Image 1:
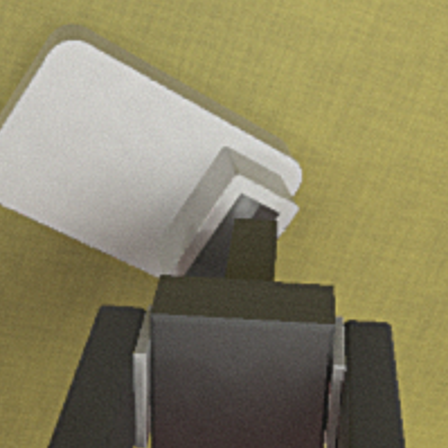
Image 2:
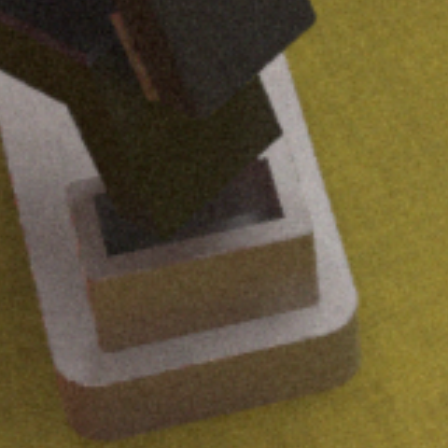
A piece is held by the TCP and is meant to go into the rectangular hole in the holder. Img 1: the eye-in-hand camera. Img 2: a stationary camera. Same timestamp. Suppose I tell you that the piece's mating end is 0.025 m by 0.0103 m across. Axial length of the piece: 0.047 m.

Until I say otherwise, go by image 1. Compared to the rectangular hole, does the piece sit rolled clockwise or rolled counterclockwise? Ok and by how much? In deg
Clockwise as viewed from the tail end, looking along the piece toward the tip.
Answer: counterclockwise, 32.4°
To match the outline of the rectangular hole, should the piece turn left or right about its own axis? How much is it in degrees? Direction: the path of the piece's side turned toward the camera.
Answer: right, 32.4°
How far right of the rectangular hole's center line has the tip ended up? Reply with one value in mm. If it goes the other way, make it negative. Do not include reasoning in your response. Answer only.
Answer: 4
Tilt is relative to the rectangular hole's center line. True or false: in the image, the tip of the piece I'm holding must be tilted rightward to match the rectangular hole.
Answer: False
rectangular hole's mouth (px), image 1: (231, 245)
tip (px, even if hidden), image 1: (254, 261)
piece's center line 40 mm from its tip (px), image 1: (241, 372)
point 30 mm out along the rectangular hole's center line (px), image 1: (255, 312)
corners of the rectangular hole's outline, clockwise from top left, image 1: (241, 192), (280, 213), (221, 296), (181, 278)
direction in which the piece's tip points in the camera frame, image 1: [0.02, -0.40, 0.92]
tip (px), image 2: (204, 180)
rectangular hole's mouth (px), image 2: (188, 206)
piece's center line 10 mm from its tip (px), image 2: (182, 132)
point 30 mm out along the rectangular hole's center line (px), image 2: (168, 77)
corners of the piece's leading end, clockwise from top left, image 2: (132, 219), (240, 123), (275, 141), (166, 239)
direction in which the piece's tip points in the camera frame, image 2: [0.25, 0.71, 0.66]
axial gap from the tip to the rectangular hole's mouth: 9 mm
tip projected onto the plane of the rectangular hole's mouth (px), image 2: (209, 219)
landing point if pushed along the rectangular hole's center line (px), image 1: (247, 242)
